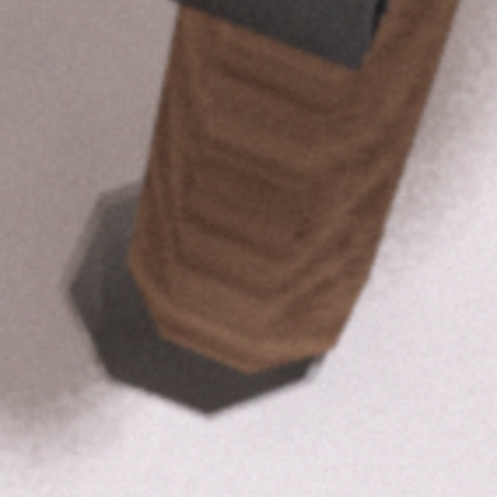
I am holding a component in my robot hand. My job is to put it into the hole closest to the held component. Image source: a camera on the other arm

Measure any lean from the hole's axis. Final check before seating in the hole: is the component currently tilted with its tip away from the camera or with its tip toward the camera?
It is tilted with its tip 8° toward the camera.
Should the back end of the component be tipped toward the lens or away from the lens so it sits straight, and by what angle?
Toward the lens, 8°
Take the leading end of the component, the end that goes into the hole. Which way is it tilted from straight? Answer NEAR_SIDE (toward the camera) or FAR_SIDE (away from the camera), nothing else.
NEAR_SIDE
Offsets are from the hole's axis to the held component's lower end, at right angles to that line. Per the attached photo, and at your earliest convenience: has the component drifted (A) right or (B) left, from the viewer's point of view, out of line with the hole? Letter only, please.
A
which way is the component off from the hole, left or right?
right
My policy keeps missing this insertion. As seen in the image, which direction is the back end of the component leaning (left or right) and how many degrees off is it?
Right, 3 degrees
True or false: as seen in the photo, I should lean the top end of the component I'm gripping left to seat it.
True
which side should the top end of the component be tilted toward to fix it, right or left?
left
